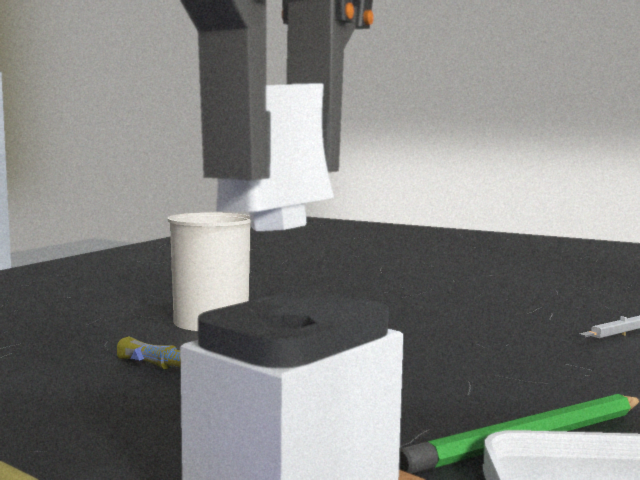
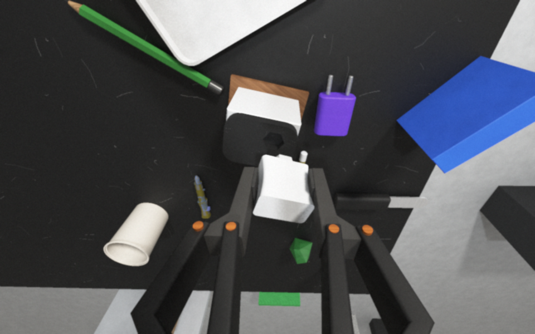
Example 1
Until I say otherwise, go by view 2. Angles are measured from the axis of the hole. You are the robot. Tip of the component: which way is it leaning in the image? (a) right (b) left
b
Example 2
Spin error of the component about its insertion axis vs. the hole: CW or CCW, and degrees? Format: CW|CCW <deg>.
CW 6
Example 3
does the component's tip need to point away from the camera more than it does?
yes
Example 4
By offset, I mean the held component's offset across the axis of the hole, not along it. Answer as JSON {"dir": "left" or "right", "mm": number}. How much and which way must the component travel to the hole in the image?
{"dir": "left", "mm": 7}
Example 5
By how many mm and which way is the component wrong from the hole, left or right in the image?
7 mm right
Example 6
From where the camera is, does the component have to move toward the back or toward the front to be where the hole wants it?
back
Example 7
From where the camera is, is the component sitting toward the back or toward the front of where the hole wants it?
front
